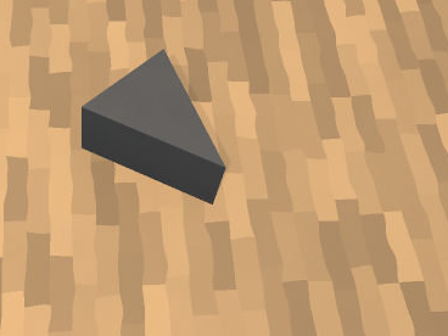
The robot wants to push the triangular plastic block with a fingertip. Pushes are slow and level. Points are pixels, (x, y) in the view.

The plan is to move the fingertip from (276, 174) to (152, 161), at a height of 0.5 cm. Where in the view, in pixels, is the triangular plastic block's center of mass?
(152, 127)

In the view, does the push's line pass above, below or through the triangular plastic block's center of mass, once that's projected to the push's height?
Below it

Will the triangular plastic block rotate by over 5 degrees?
Yes.
